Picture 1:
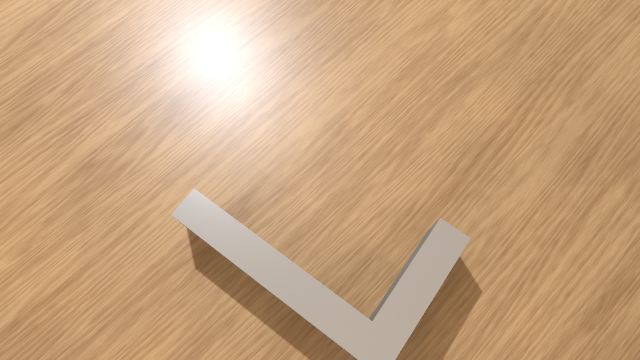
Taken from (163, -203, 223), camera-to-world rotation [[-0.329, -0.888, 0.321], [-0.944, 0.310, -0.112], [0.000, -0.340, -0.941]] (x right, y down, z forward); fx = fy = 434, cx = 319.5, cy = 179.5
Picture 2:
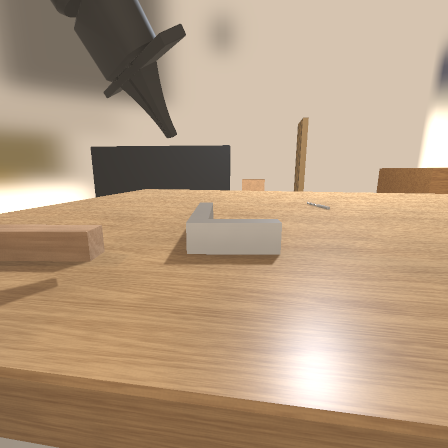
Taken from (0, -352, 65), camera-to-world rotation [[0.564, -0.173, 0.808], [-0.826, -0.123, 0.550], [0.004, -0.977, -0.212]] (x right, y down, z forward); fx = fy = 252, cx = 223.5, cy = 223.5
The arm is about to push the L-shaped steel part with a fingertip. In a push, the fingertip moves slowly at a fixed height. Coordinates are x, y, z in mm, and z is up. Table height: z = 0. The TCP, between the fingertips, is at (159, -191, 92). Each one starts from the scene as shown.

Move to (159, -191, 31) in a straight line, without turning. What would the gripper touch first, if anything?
Nothing

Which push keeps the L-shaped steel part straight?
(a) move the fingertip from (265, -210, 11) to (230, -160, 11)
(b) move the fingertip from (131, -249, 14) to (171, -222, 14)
(b)

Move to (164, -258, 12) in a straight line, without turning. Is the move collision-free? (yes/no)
no

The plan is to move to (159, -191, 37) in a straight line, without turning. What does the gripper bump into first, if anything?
Nothing

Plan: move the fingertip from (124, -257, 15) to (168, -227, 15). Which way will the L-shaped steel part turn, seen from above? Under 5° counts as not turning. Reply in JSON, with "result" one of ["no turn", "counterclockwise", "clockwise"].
{"result": "no turn"}

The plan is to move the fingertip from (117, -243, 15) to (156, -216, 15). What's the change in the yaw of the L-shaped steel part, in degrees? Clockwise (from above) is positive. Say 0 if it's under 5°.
10

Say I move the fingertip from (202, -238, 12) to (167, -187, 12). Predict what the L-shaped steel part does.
It slides along with almost no turn.

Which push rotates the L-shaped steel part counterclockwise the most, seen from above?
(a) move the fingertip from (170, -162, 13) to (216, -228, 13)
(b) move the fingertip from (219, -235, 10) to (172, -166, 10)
(b)
